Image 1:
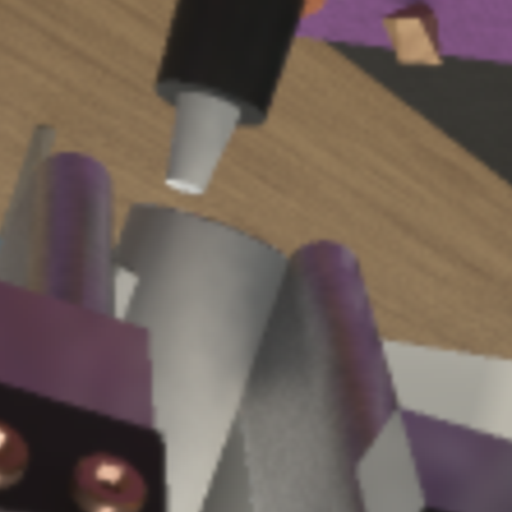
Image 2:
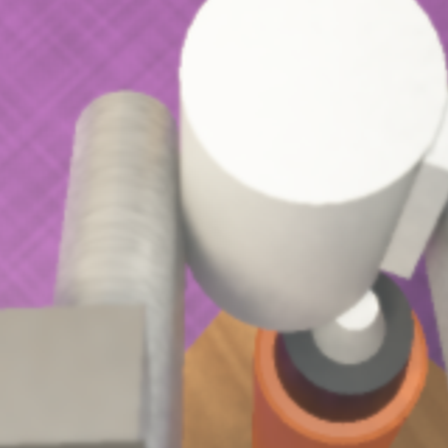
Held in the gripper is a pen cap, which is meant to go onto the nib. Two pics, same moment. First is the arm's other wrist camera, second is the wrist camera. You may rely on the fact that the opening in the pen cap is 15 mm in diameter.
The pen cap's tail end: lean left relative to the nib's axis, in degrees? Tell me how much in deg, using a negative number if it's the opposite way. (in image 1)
3

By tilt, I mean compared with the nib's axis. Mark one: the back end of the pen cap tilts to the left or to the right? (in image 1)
left

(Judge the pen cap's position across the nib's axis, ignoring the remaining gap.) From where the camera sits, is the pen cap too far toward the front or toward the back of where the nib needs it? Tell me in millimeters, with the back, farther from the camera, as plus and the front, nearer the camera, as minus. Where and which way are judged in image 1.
+7.7 mm

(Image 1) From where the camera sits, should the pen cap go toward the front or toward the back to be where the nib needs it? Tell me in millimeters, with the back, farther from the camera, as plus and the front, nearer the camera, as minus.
-7.7 mm

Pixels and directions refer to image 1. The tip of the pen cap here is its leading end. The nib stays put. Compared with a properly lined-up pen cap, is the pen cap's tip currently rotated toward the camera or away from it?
The tip is rotated 2° toward the camera.

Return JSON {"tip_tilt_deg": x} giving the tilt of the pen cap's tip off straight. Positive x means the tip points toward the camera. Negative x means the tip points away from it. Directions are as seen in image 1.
{"tip_tilt_deg": 2}
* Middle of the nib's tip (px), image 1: [184, 187]
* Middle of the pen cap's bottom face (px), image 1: [209, 232]
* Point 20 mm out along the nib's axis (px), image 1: [125, 375]
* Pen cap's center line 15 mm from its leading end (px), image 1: [161, 365]
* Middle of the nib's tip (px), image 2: [354, 306]
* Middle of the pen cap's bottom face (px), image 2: [283, 229]
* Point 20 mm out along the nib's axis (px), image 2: [369, 251]
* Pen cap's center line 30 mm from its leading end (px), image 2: [307, 107]
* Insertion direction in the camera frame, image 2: [0.03, 0.41, 0.91]
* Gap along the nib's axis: 2.3 mm
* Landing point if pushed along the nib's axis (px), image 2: [283, 236]
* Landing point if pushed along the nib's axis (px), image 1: [215, 212]
